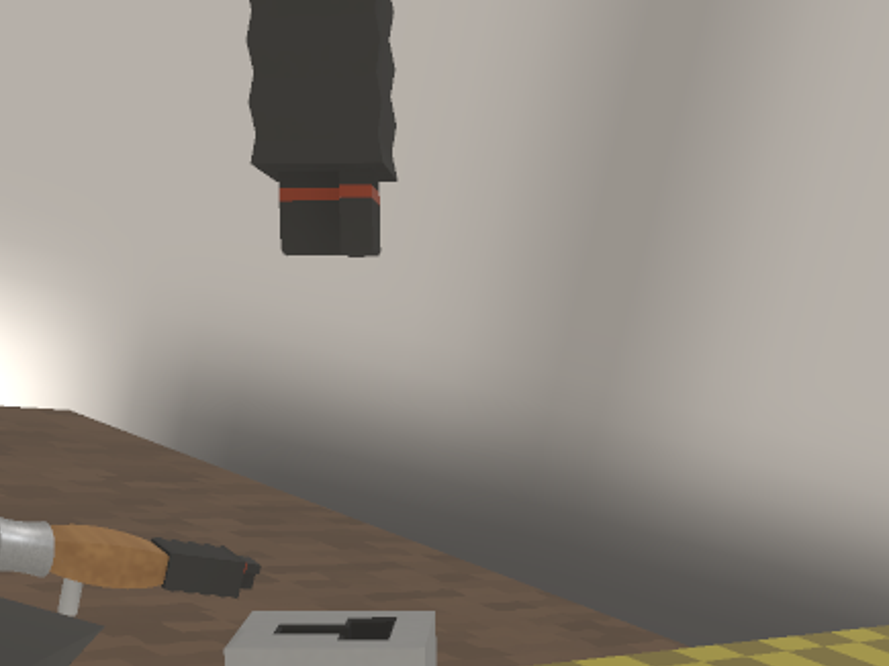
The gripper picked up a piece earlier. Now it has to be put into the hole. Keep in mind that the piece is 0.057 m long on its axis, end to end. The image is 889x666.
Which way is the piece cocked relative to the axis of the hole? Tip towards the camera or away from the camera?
towards

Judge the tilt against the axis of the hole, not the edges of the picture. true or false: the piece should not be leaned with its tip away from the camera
false

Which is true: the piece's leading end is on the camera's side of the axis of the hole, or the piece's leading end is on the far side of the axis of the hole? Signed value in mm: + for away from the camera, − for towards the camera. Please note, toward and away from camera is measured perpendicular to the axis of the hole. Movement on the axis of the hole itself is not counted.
+14

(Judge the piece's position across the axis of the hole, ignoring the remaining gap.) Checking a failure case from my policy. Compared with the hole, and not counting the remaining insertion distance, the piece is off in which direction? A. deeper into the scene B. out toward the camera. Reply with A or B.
A

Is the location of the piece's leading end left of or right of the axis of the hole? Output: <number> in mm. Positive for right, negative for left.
0

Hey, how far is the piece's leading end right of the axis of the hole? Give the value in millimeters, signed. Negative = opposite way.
0
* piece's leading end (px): [330, 254]
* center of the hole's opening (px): [334, 628]
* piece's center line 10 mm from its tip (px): [325, 96]
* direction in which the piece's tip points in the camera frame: [0.01, 0.98, 0.18]
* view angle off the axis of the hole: 79 deg
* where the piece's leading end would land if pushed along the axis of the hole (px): [340, 589]
